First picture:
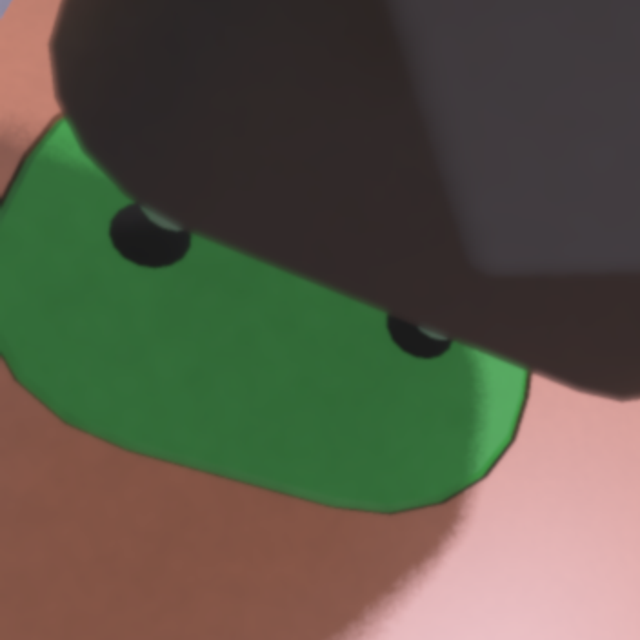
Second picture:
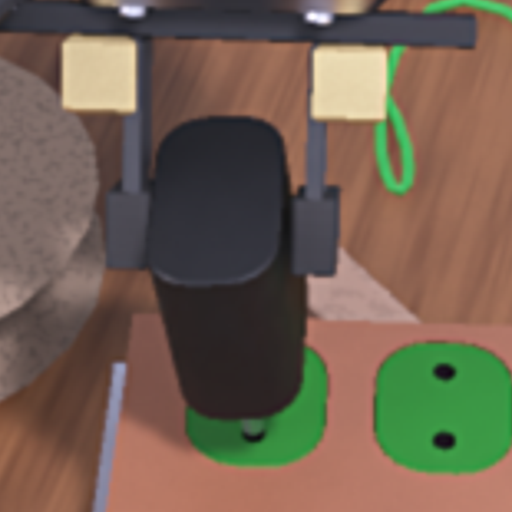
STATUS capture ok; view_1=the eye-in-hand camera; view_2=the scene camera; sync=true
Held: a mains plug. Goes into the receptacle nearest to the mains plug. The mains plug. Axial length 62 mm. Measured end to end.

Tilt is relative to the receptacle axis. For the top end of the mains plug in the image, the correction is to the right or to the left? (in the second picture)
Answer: right

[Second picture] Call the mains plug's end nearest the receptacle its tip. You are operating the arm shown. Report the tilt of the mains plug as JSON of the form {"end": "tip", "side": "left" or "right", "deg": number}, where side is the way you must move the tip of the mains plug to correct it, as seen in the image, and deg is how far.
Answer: {"end": "tip", "side": "left", "deg": 6}

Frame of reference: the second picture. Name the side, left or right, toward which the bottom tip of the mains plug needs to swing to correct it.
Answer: left

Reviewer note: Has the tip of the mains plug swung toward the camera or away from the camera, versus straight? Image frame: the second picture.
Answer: The tip has swung 5° away from the camera.
